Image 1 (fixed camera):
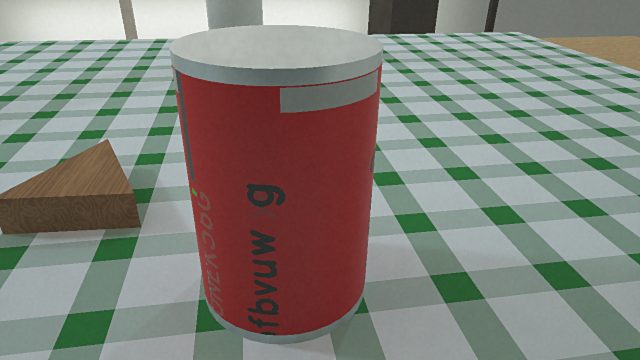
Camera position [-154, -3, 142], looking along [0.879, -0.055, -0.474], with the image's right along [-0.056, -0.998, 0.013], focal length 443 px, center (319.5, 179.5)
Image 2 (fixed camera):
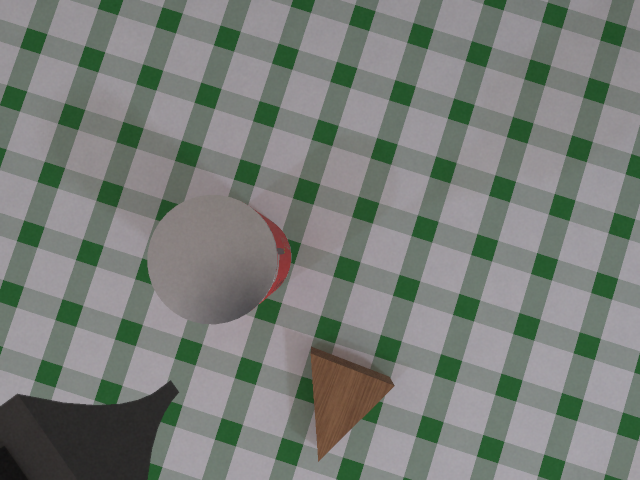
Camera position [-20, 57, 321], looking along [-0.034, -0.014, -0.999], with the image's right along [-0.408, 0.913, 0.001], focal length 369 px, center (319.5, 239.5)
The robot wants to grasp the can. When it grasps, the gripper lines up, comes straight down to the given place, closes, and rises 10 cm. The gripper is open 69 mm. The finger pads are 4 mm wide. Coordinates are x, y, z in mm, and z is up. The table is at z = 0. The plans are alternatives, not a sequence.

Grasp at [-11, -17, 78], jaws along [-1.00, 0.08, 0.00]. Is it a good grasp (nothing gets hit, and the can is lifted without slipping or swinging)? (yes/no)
no

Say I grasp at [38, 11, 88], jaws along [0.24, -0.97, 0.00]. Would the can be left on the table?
Yes.
